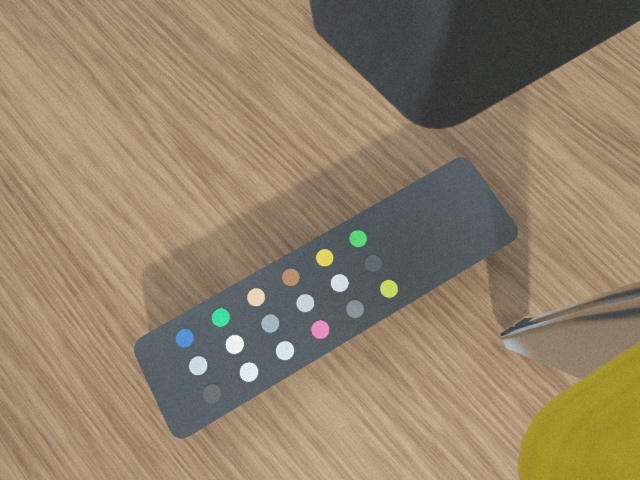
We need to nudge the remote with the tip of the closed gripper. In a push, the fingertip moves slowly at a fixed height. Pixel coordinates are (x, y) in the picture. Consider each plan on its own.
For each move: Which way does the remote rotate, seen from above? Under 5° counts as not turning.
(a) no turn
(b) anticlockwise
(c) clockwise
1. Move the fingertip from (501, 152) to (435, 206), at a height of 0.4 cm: a
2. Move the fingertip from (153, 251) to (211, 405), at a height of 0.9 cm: b
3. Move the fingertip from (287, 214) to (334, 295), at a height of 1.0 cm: a
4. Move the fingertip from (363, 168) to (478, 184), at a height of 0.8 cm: c
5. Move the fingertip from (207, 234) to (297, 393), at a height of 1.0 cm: b
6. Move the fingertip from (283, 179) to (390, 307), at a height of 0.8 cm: c
